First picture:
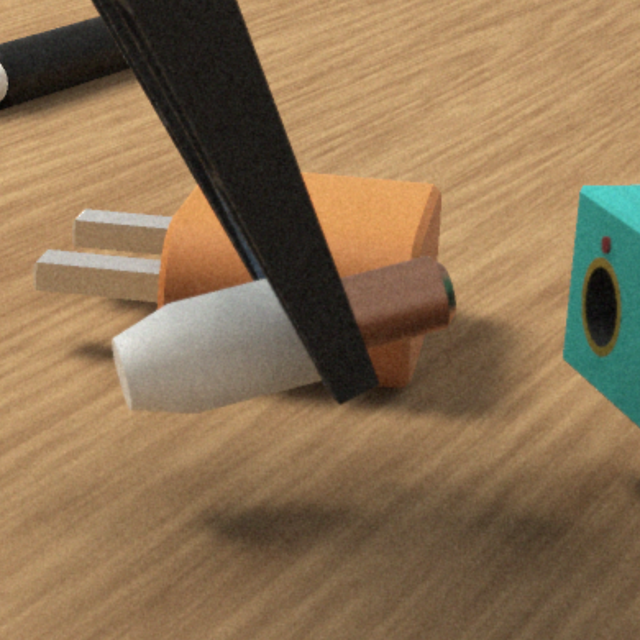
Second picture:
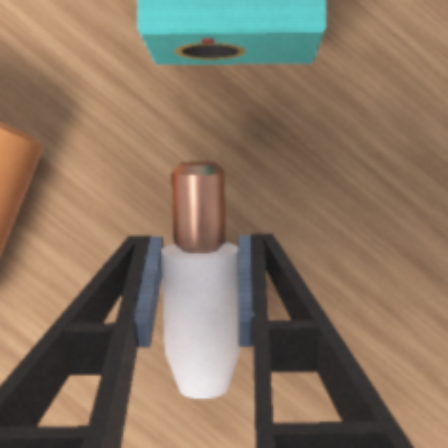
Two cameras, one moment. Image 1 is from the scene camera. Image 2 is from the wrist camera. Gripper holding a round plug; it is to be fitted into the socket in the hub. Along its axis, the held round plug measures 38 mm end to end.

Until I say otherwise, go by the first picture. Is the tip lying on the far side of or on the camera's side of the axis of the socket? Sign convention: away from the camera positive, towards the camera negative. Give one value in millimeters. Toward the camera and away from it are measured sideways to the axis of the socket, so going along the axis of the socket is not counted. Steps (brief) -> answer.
The first picture: tip at [446, 289], socket at [601, 307]
The second picture: tip at [197, 163], socket at [210, 51]
Let g be the gap along the axis, d the offset away from the first picture's camera, and s the offset downward in the first picture
s ≈ -2.5 mm
In the first picture it looks 17.2 mm out along the axis: 0.92 g + 0.39 d = 17.2
In the second picture it looks -2.3 mm across the axis (right is positive): -0.94 d + 0.35 s = -2.3
Solving: g = 18.1 mm, d = 1.5 mm
Answer: 1.5
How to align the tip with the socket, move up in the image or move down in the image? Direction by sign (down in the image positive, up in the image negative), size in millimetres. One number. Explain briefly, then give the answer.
Tip at [446, 289], socket at [601, 307]
Gap along the axis ≈ 18.1 mm
Pushed straight in, it lands at [595, 285]
Its miss has a component of 21.5 px up in the image
Scale that way ≈ 8.68 px/mm
Offset = 21.5 / 8.68 = 2.5 mm
Answer: 2.5
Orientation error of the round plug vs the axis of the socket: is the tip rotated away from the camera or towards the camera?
towards
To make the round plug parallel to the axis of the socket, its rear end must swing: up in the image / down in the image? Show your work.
Tip at [446, 289]
30 mm back along its center line: [194, 355]
If it were straight, that would be at [189, 295]
The difference has a component of 60.2 px down in the image
At about 8.96 px/mm, that's 60.2 / 8.96 = 6.7 mm
Its rear end leans asin(6.7 / 30) = 13° that way, so its tip points up in the image
Answer: up
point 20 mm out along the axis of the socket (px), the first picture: [435, 311]
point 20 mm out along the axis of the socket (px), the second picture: [212, 176]
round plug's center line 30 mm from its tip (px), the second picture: [202, 342]
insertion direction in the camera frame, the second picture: [-0.01, -1.00, -0.03]
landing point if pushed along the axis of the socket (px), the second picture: [195, 48]
